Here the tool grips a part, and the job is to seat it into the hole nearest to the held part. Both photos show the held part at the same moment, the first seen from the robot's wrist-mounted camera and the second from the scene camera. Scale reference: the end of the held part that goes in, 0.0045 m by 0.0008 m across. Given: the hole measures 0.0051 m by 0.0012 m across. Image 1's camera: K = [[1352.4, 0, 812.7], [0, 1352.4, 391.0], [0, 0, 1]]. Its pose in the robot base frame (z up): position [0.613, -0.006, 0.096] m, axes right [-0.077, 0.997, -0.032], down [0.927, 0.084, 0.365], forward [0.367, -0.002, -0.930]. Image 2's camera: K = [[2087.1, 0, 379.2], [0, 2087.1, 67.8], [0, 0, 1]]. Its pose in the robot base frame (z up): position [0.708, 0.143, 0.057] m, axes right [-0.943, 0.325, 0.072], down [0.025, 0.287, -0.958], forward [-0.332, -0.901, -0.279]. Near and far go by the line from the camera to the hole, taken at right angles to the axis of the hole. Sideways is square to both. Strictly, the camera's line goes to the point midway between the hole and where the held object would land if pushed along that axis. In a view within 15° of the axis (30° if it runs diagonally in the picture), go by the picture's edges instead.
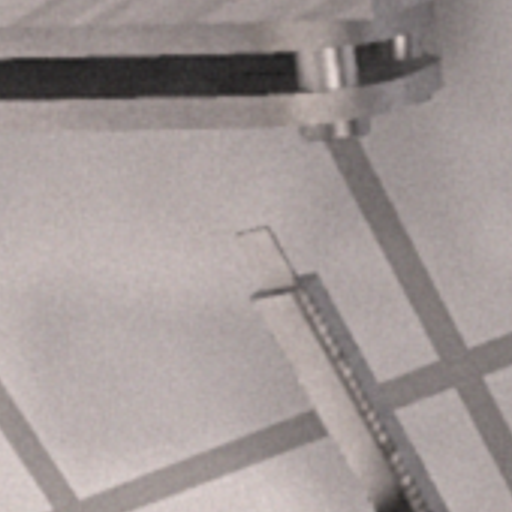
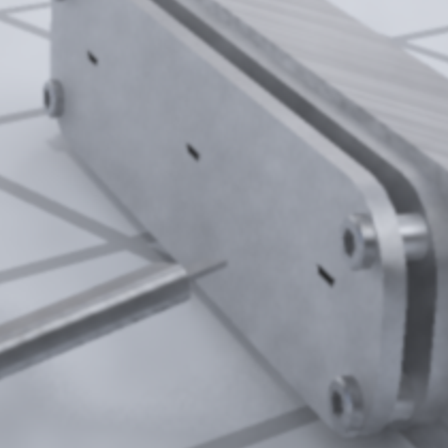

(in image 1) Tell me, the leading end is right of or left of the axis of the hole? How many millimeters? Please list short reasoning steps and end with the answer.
Leading end at (251,230), hole at (266,103)
Gap along the axis ≈ 11.7 mm
Pushed straight in, it lands at (229,107)
Its miss has a component of 37.1 px left
Scale that way ≈ 11.52 px/mm
Offset = 37.1 / 11.52 = 3.2 mm
Final answer: left, 3.2 mm

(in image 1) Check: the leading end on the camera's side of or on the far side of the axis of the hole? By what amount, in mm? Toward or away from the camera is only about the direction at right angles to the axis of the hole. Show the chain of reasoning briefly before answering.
Image 1: leading end at (251,230), hole at (266,103)
Image 2: leading end at (217,262), hole at (325,276)
Let g be the gap along the axis, d the offset away from image 1's camera, and s the offset to the right in image 1
s ≈ -3.2 mm
In image 1 it looks 11.7 mm out along the axis: 0.99 g - 0.14 d = 11.7
In image 2 it looks -2.7 mm across the axis (down is positive): 0.66 d + 0.75 s = -2.7
Solving: g = 11.8 mm, d = -0.5 mm
Final answer: camera's side, 0.5 mm

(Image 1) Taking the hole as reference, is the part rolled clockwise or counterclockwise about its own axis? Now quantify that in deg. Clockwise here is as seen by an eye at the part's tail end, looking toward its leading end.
counterclockwise, 16°

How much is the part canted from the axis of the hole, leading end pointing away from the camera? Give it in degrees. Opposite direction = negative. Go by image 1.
-1

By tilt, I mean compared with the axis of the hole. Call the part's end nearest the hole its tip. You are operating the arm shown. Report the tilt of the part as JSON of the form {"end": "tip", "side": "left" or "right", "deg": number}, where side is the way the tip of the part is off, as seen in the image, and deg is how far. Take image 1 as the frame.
{"end": "tip", "side": "left", "deg": 18}

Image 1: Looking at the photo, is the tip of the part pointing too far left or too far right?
It's pointing too far left.
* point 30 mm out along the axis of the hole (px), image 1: (317,400)
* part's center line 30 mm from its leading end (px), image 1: (394,479)
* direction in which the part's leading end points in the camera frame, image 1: [-0.31, -0.83, -0.47]
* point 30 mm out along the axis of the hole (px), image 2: (60,303)
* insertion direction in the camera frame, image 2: [0.91, -0.05, 0.42]
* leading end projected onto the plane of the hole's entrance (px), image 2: (316,252)

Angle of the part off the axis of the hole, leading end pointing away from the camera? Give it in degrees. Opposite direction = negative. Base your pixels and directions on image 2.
12
